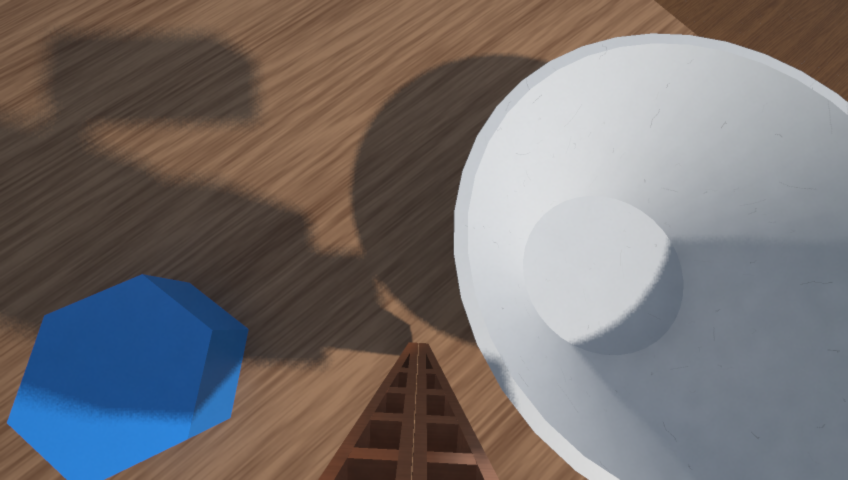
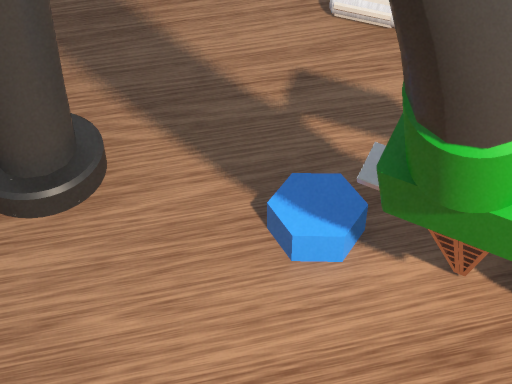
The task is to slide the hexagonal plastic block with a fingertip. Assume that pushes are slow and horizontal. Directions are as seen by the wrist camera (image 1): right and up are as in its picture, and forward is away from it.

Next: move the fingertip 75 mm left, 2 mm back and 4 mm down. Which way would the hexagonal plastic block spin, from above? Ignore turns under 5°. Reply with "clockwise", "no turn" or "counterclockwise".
no turn

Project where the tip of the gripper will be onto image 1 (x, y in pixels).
[203, 367]

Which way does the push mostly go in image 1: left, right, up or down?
left

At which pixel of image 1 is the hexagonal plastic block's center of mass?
[143, 369]

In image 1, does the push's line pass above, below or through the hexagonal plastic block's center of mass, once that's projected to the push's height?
Through it

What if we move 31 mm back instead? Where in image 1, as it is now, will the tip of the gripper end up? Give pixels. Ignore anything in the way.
[415, 396]
